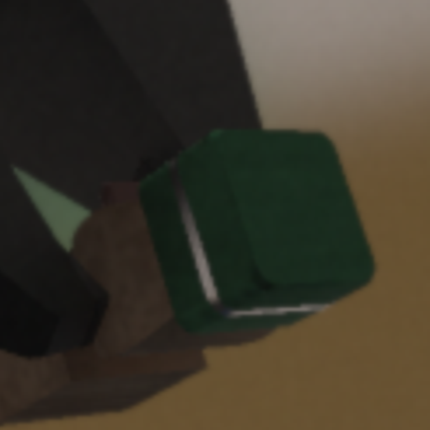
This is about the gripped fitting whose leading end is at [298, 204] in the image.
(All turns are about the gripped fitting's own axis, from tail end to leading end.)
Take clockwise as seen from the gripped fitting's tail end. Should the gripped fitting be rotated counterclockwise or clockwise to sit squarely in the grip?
Clockwise

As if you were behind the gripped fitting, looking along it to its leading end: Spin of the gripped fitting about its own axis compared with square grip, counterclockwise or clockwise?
Counterclockwise

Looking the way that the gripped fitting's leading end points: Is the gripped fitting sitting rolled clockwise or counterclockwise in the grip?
Counterclockwise
